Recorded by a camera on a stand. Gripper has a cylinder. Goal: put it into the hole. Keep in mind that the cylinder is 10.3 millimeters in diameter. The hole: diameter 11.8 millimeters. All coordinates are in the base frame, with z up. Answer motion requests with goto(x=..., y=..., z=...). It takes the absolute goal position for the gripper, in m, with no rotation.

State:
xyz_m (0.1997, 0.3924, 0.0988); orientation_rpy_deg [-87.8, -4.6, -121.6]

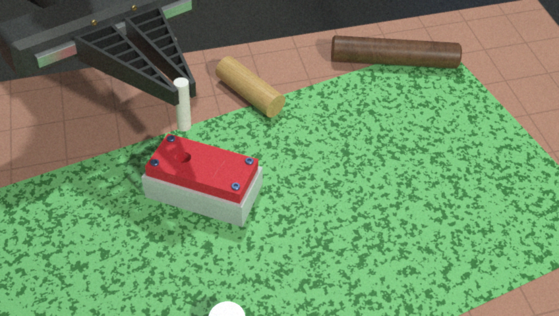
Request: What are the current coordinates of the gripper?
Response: (0.1997, 0.3924, 0.0988)

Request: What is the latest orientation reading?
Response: [-87.8, -4.6, -121.6]
